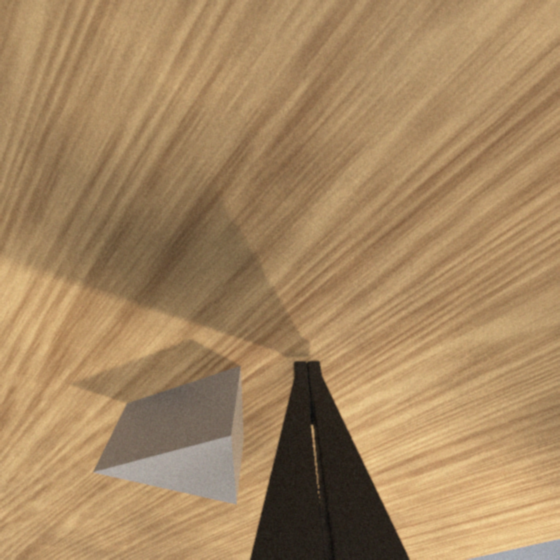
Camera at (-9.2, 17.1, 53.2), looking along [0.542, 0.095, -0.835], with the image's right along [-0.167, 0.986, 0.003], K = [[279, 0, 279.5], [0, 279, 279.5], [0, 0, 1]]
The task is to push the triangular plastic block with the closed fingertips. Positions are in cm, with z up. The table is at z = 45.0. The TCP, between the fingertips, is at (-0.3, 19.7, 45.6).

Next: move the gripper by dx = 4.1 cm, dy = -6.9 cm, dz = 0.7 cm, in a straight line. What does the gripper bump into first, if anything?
The triangular plastic block
